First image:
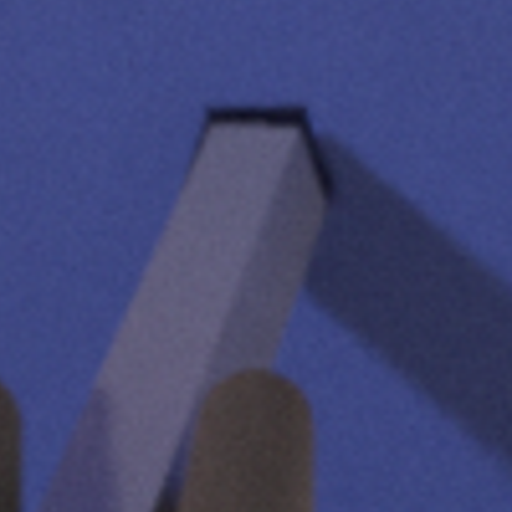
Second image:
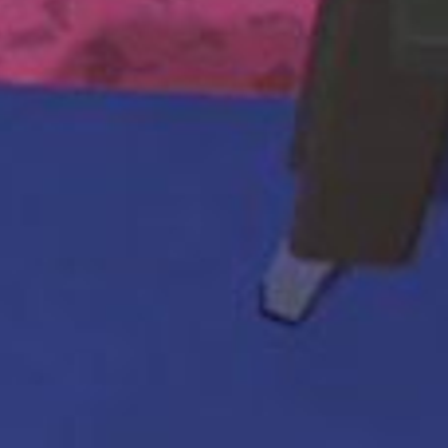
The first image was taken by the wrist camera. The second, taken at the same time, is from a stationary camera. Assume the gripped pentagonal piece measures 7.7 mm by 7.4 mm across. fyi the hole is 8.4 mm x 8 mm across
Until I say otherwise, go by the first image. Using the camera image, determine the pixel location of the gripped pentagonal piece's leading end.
(256, 184)
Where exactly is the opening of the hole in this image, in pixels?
(259, 174)
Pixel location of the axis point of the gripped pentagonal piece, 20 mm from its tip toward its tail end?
(184, 362)
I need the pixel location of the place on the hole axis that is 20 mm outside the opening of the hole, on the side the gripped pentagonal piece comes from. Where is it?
(231, 312)
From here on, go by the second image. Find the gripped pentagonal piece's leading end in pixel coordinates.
(287, 295)
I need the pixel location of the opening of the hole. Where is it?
(286, 299)
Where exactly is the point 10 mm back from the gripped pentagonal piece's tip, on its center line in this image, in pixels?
(301, 270)
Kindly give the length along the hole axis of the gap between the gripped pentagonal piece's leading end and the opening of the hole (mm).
2
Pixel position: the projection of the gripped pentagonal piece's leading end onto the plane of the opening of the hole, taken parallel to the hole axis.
(286, 300)
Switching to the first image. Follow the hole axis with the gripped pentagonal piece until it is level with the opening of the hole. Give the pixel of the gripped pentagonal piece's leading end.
(258, 174)
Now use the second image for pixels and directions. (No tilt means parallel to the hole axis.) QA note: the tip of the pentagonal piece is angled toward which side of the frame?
Left
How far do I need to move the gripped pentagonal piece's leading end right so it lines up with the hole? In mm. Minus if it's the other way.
0
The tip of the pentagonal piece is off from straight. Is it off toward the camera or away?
away
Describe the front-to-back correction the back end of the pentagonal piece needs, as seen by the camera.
Leaning away from the camera
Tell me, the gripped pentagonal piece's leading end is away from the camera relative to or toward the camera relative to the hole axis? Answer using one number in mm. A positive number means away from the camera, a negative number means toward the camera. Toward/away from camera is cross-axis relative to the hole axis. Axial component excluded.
0
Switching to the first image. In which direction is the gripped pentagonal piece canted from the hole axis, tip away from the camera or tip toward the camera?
Toward
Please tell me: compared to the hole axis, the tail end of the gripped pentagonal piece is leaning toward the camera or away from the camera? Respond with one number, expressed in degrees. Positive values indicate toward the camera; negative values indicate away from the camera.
-7
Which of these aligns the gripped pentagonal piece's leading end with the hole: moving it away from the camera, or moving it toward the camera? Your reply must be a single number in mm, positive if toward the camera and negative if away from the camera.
0
